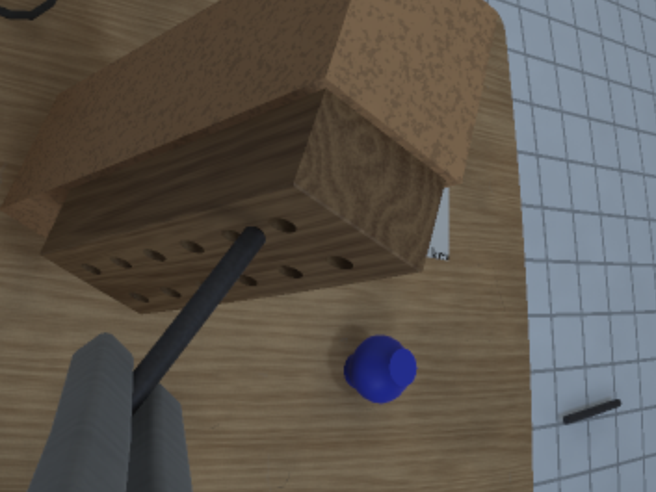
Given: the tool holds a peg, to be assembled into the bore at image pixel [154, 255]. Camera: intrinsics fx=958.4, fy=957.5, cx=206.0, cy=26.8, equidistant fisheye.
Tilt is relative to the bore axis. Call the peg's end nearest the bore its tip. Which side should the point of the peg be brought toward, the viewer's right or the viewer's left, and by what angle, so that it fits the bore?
The viewer's left, 15°
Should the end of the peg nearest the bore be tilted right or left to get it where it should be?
left
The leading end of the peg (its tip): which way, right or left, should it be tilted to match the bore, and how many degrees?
Left, 15°
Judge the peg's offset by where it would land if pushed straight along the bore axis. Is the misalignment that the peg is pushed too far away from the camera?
No
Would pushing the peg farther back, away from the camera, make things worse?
No
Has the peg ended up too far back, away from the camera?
No
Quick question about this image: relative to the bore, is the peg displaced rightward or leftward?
It's displaced rightward.
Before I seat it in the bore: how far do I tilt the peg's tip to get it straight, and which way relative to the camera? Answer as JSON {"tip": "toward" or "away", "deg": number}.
{"tip": "toward", "deg": 7}
